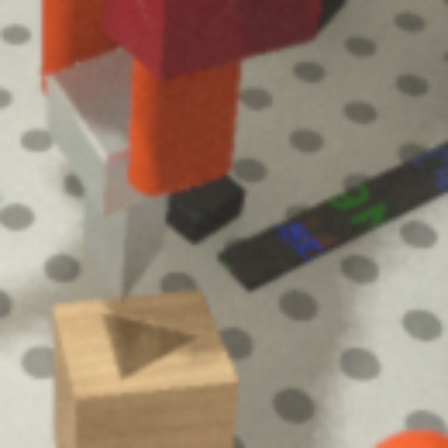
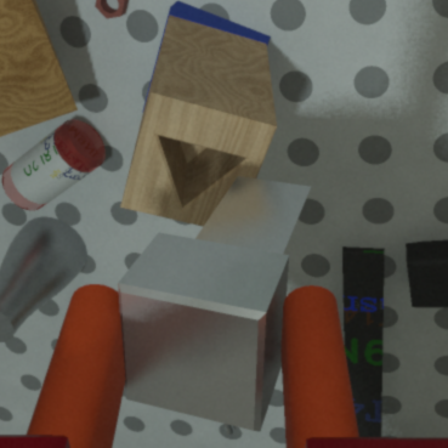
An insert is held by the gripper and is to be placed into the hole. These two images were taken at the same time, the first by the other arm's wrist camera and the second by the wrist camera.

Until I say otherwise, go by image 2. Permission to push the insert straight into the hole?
Not yet. Tilt the insert's tail end 17° right and 9° farther from the camera, pivoting on its tip. Twist it 17° clockwise, as seen from its tail end. Move the insert 20.2 mm left and 6.1 mm closer to the camera. Then slide it straight in.

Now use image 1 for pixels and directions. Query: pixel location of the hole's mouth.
[141, 340]

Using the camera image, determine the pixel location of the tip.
[122, 265]

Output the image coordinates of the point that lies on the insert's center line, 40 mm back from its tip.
[128, 163]

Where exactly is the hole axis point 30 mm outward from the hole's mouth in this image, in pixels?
[146, 234]

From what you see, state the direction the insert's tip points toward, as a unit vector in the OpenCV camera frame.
[0.06, 0.61, 0.79]

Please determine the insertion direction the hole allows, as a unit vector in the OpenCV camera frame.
[0.04, 0.83, 0.55]

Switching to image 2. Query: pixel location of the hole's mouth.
[195, 169]

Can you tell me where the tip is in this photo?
[273, 200]

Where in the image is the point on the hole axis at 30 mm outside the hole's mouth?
[189, 244]

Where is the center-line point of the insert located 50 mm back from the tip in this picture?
[212, 317]

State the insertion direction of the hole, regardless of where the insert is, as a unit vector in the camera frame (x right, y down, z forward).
[-0.02, -0.54, 0.84]

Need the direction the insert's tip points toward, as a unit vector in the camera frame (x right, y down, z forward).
[0.27, -0.38, 0.88]

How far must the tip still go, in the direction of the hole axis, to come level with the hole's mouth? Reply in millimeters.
5.9 mm

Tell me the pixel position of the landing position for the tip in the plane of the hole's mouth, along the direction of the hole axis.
[271, 187]

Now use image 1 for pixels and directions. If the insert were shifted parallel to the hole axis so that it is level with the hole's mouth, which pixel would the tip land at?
[121, 284]

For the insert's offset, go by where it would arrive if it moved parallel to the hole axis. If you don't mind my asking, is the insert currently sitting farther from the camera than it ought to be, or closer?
farther

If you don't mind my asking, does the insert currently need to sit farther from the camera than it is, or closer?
closer
